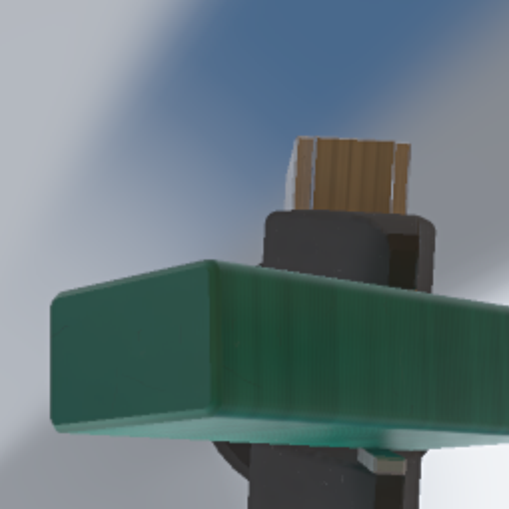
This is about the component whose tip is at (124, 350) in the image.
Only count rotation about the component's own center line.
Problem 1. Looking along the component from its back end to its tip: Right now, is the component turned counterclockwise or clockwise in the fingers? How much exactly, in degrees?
clockwise, 7.9°

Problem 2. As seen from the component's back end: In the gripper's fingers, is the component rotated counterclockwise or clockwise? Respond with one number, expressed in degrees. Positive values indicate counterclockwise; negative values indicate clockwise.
-7.9

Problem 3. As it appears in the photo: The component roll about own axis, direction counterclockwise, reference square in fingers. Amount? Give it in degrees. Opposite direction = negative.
7.9
